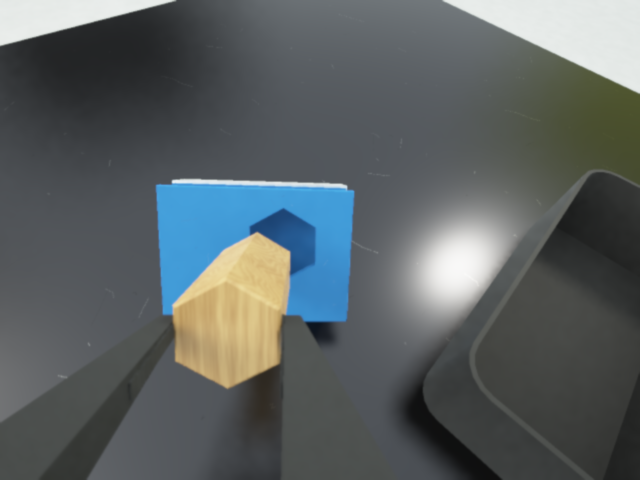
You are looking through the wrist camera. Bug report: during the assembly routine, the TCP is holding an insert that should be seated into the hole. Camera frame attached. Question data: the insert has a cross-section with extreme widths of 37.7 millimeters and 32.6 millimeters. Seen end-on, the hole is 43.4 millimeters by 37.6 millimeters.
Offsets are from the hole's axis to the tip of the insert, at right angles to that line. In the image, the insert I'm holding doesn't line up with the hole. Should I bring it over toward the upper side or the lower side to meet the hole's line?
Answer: upper
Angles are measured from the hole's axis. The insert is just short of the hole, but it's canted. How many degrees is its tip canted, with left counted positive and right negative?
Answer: -3°
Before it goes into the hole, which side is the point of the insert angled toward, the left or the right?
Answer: It's angled toward the right.
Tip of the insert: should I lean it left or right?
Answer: Left.
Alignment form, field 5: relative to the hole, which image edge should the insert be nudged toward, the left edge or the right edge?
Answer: Right edge
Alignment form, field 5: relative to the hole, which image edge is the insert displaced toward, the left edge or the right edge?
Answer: Left edge
